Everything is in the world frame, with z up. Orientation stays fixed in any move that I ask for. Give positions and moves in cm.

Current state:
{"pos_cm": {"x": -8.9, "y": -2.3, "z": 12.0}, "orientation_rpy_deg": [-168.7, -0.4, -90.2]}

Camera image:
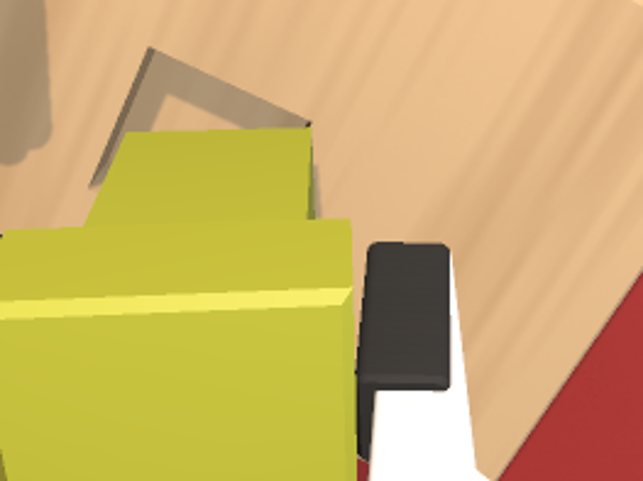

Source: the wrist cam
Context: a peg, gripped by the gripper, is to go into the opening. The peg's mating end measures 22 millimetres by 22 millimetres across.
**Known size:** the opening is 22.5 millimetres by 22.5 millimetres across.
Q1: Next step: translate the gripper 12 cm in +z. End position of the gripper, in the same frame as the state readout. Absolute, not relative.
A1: {"x": -8.9, "y": -2.3, "z": 24.0}
